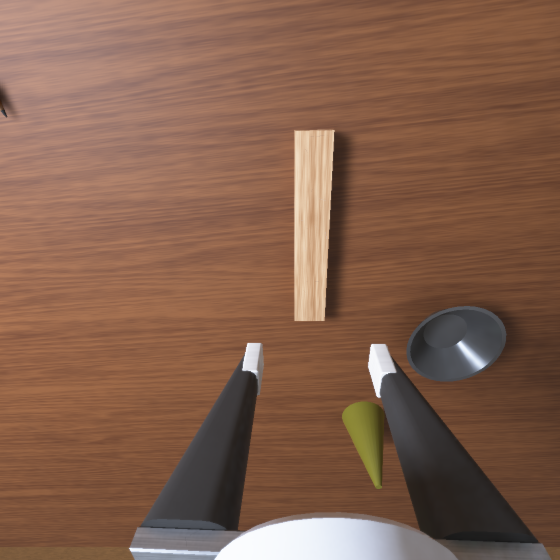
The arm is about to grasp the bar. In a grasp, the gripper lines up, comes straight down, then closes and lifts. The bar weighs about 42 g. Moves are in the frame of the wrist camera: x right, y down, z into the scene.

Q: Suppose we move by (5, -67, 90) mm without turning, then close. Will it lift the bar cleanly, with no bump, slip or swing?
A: No.

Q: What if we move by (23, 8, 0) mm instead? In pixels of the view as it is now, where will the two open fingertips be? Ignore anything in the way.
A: (306, 369) and (412, 371)

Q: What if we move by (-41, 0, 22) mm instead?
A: (197, 346) and (289, 347)

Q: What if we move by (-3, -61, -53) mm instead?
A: (246, 221) and (401, 219)

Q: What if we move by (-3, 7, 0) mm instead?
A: (257, 366) and (363, 367)
